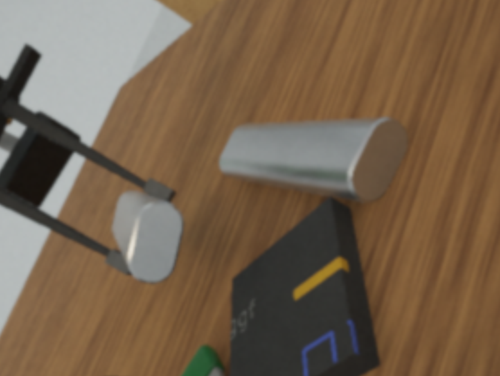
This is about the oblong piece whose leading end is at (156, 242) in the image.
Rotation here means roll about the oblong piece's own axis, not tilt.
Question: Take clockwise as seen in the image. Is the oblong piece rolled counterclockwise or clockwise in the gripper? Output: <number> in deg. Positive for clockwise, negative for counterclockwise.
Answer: -15

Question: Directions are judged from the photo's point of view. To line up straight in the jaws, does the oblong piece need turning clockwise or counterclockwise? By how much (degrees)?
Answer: Clockwise, 15°
